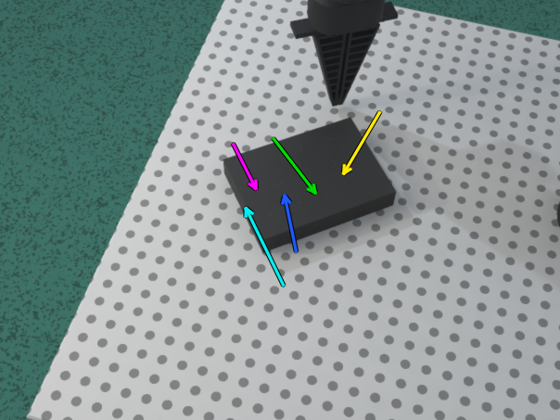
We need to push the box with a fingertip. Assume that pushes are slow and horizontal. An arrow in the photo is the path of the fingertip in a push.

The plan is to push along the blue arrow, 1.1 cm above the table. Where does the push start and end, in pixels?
From (296, 251) to (284, 195)

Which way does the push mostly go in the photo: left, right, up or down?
up

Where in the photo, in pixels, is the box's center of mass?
(308, 182)

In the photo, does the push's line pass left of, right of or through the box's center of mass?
Left of it

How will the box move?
It slides, and turns clockwise by about 20° (seen from above).
